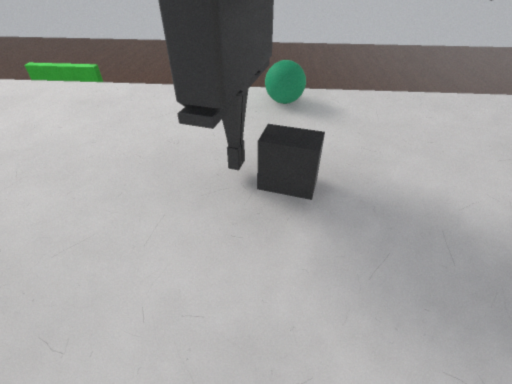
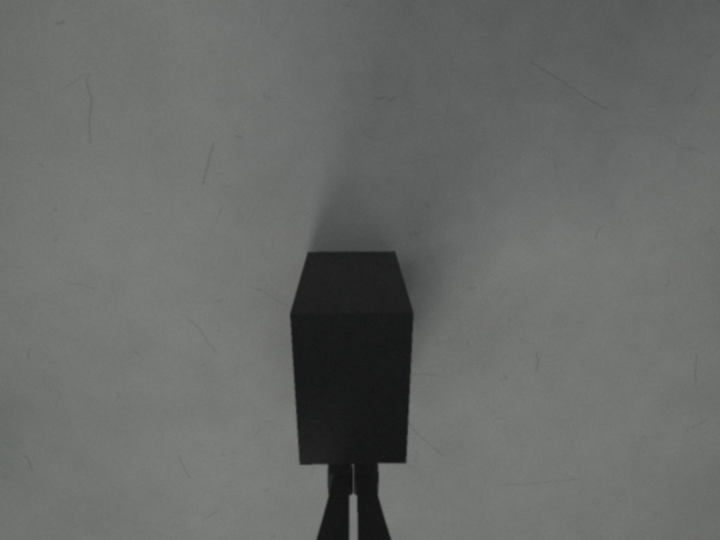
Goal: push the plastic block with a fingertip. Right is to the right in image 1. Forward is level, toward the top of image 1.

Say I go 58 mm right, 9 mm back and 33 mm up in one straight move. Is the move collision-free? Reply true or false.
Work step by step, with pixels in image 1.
Path of the gripper's tip: (236, 164) to (326, 129)
Height above the table: 9 mm to 42 mm
After 18 mm, a finger hits the plastic block at (263, 157).
Answer: false
